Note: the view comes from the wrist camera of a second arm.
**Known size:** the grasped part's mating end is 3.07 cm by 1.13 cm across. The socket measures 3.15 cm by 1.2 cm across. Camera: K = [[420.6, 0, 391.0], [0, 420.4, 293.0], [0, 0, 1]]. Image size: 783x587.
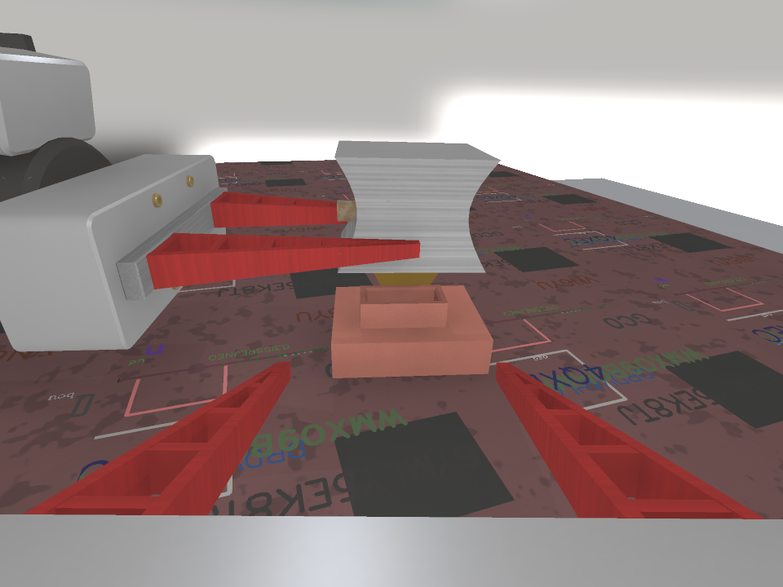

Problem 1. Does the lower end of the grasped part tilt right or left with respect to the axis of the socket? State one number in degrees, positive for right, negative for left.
-0.2
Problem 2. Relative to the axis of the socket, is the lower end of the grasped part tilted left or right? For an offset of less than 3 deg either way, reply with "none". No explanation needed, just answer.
none
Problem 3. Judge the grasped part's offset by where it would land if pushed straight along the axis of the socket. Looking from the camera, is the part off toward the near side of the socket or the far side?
Far side
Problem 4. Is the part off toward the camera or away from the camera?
away from the camera
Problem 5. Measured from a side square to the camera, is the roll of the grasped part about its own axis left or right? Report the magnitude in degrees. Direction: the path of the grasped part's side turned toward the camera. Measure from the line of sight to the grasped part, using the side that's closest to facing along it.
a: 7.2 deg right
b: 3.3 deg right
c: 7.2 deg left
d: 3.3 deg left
a
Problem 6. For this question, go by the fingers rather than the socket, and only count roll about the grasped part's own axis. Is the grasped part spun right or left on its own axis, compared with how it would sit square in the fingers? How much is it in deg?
0.0 deg
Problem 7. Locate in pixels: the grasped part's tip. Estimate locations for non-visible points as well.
[404, 281]
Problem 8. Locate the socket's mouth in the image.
[402, 294]
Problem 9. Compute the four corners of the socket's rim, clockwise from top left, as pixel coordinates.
[366, 288], [434, 287], [439, 299], [367, 300]
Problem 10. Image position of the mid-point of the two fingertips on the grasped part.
[411, 230]
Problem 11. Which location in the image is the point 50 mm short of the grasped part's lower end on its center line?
[409, 169]
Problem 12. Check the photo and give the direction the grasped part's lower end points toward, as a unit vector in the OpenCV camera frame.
[-0.03, 0.90, 0.44]
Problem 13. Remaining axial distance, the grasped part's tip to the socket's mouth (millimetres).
3.6 mm
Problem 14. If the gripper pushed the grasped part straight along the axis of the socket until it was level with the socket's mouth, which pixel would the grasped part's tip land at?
[404, 288]
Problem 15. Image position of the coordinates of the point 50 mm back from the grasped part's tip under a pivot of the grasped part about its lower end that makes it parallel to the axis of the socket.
[409, 169]
